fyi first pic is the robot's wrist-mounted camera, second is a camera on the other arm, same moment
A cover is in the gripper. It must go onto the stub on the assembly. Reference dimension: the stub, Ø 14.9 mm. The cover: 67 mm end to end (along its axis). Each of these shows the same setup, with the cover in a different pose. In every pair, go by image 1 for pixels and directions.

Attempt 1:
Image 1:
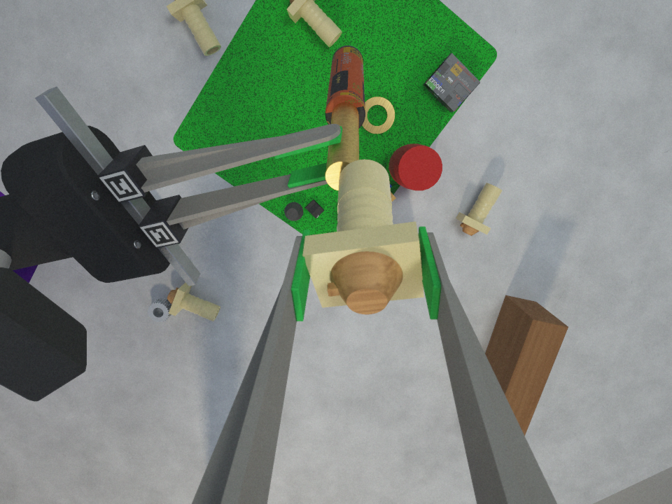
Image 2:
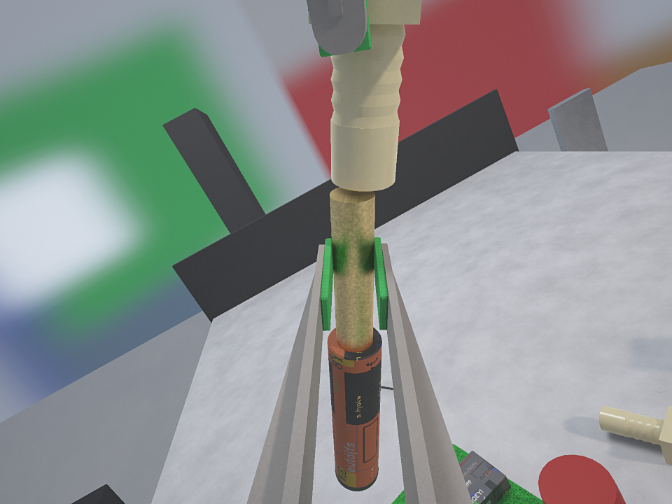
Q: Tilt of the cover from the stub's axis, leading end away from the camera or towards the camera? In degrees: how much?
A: 2 deg towards

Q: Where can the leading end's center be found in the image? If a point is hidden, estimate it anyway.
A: [363, 181]

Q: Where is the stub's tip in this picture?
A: [342, 176]

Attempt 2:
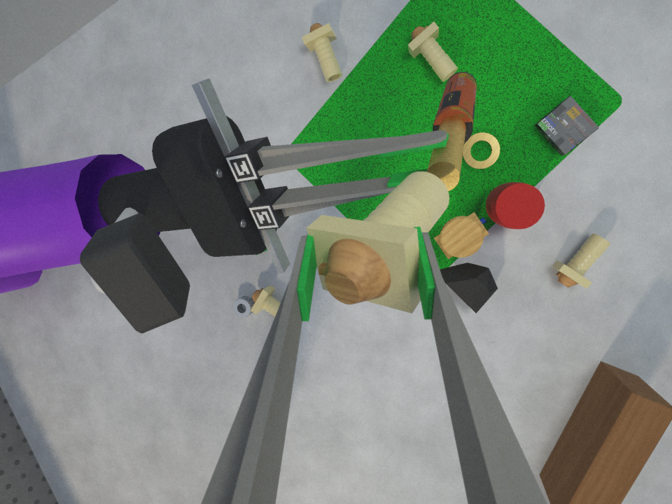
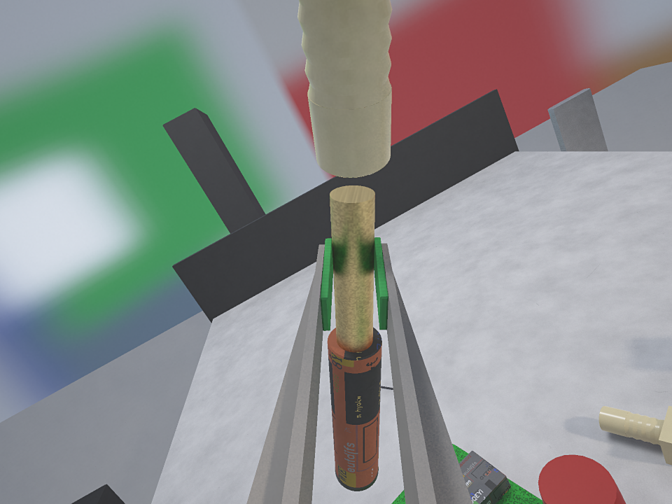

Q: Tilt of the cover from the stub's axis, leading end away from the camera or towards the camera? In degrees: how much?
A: 4 deg towards

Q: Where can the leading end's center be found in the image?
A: [424, 194]

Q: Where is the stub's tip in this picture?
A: [442, 177]
